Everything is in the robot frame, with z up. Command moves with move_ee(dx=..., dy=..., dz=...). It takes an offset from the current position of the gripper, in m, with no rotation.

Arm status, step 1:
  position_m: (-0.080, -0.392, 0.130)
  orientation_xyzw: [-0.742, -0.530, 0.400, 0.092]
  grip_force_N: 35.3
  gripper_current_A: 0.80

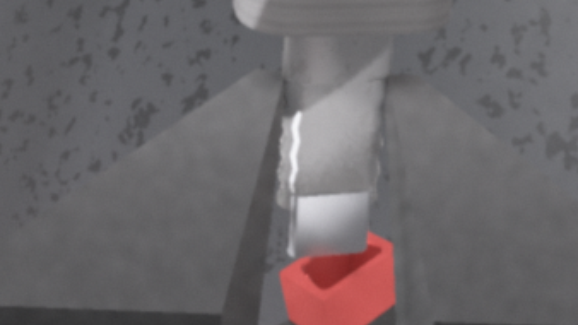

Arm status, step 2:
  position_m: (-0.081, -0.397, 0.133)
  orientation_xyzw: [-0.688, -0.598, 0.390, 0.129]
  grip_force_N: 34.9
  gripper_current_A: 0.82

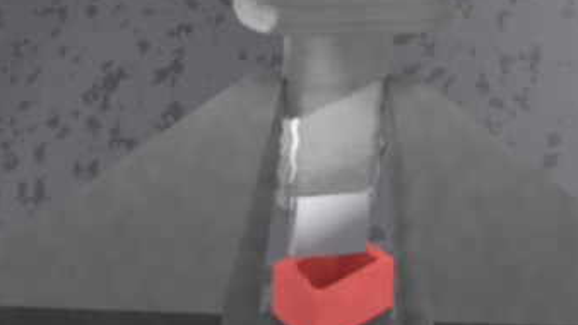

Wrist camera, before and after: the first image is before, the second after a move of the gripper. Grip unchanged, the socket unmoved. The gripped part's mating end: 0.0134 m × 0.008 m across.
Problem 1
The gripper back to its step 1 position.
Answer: move_ee(dx=0.001, dy=0.005, dz=-0.003)
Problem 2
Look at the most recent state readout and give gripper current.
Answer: 0.82 A
